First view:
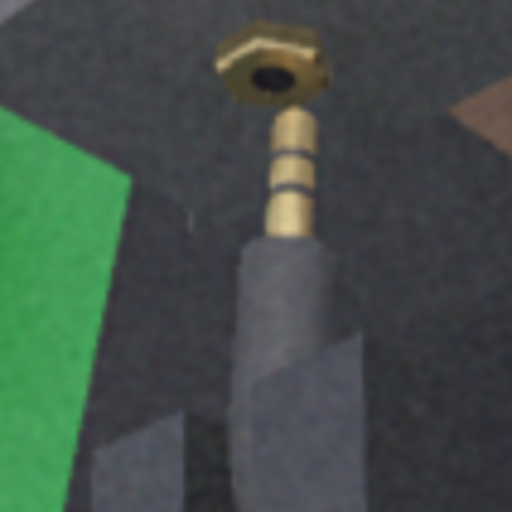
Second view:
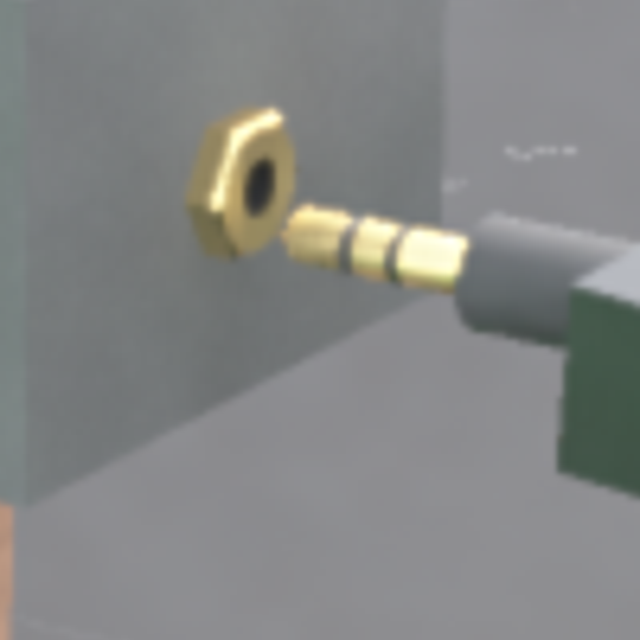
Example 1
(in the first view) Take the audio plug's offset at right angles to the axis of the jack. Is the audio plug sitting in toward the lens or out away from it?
out
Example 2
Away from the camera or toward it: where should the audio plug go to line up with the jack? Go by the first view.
Toward it
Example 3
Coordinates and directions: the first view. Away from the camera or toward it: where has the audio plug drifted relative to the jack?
Away from it
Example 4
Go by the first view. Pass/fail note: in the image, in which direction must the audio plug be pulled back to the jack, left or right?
Left
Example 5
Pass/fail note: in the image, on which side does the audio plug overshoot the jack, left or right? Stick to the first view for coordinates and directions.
Right
